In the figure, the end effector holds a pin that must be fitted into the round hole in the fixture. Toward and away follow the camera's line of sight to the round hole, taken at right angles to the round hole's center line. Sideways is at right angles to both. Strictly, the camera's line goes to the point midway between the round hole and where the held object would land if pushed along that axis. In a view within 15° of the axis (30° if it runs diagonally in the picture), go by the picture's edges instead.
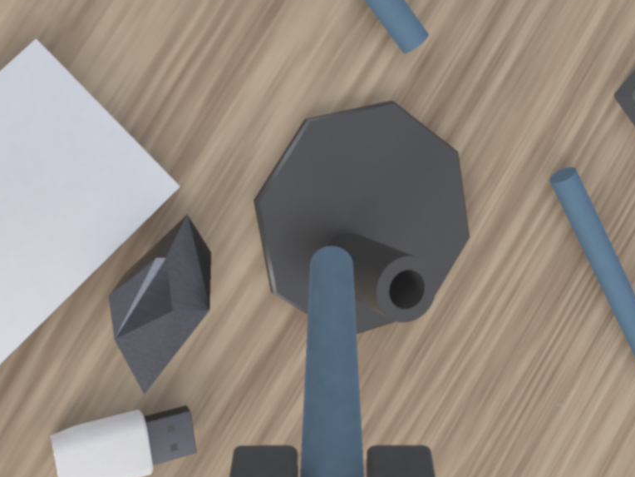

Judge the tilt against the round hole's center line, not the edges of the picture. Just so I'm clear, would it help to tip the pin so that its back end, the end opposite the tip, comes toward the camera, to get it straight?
No

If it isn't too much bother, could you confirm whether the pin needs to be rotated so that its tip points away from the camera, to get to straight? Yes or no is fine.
No

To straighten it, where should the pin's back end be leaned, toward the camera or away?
It should be leaned away from the camera.

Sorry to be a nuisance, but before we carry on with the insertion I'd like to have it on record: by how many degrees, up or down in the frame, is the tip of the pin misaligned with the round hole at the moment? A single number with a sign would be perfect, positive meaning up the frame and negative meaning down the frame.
+24°

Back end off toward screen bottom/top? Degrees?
Toward screen bottom, 24°

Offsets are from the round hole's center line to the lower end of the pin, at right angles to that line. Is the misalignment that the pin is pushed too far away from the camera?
No
